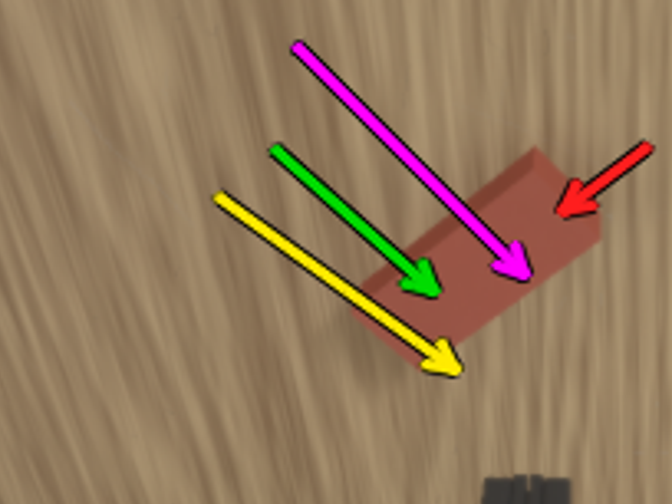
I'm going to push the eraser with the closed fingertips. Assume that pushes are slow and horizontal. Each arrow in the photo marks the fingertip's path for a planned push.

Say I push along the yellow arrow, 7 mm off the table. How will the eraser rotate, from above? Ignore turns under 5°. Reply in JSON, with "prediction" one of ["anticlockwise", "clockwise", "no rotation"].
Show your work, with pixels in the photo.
The push goes from (219, 197) to (454, 369).
In the photo, it goes mostly right.
The center of mass is at (476, 262).
The push's line passes below the center of mass.
Pushing right, below the center of mass, turns it counterclockwise.
Answer: {"prediction": "anticlockwise"}
